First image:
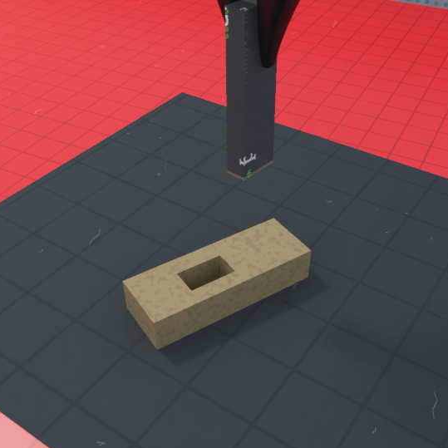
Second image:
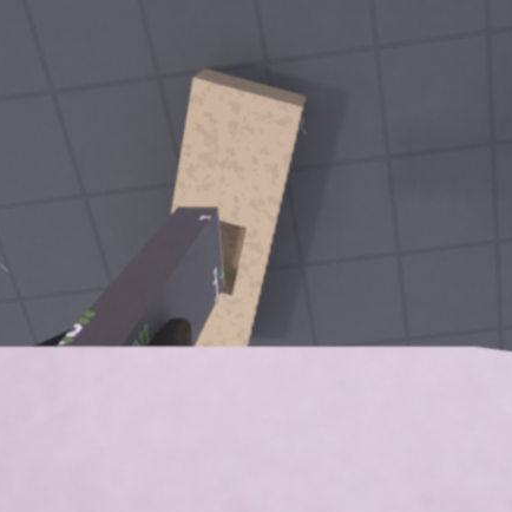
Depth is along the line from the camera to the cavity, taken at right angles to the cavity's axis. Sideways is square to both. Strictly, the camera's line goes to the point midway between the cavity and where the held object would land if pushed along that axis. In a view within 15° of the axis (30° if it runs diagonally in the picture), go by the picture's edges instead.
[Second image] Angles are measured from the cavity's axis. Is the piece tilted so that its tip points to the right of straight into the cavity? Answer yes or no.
yes
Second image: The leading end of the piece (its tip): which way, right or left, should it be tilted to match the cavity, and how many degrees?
Left, 2°
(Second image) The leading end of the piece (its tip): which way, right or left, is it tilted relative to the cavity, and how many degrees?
Right, 2°
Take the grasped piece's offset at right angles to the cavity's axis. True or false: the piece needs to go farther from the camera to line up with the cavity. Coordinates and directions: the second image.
True
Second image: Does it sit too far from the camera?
No.
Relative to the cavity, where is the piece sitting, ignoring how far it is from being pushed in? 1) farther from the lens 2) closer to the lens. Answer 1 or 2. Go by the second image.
2
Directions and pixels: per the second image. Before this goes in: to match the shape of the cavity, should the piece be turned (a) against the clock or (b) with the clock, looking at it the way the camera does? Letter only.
b
